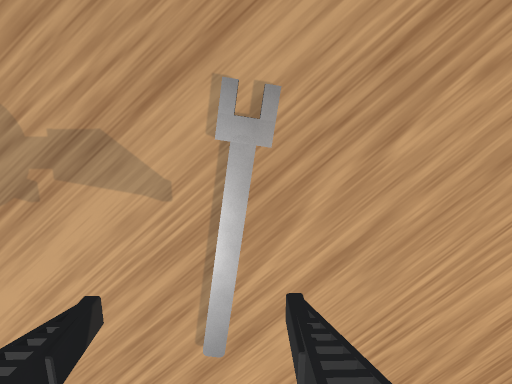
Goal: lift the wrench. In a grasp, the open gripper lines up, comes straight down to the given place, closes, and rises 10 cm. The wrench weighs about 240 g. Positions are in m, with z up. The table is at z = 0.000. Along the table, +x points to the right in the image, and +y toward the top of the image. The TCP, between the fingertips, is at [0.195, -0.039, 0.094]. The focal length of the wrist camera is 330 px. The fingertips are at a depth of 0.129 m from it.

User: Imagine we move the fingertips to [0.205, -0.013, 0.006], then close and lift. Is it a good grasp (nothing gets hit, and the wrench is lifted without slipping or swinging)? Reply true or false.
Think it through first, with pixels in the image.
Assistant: Open fingertips: [174, 190] and [286, 190]
Their height above the table: 0.006 m
Way in: clear.
The fingers overlap it by 0.003 m from their tips.
Width at the pads: 0.016 m
Once gripped, the pads press on it about 5° from head-on.
Weight: about 240 g
Center of mass: [232, 218], 0.019 m horizontally from the middle of where it's gripped
The pads can hold that.
Answer: true

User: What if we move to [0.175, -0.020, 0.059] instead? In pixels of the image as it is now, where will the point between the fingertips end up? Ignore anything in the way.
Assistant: [162, 231]

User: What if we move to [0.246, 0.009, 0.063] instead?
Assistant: [314, 172]
